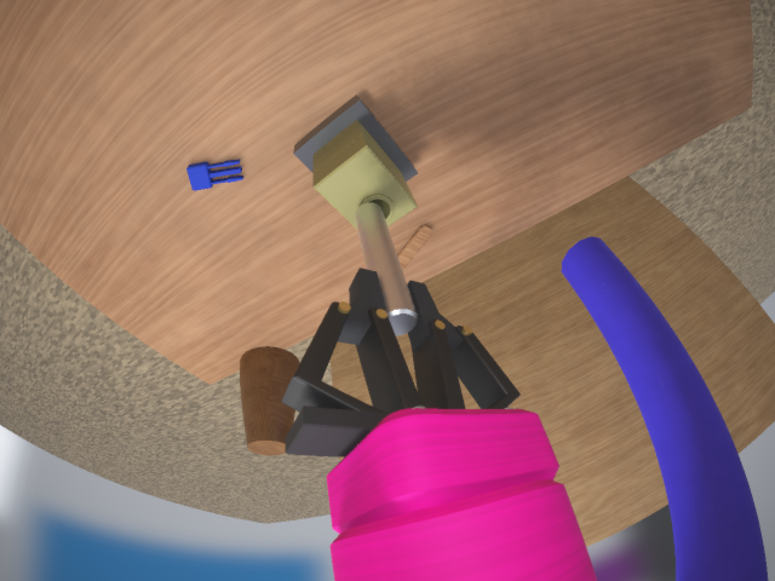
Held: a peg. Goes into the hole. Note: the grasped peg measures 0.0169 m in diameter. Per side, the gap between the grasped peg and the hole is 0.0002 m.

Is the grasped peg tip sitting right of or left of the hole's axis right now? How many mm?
5 mm left
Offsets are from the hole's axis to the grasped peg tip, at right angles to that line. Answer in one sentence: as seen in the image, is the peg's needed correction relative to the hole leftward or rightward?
Its needed correction is rightward.
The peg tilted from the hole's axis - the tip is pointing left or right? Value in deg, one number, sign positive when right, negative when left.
0
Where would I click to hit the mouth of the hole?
(376, 211)
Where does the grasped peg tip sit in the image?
(368, 213)
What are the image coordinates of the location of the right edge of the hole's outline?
(390, 207)
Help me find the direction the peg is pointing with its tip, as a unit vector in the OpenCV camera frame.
[-0.16, -0.67, 0.73]
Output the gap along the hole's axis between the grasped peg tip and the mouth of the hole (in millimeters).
5
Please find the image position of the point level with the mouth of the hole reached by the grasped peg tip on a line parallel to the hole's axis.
(367, 209)
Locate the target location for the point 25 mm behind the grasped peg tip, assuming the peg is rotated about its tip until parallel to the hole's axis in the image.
(374, 236)
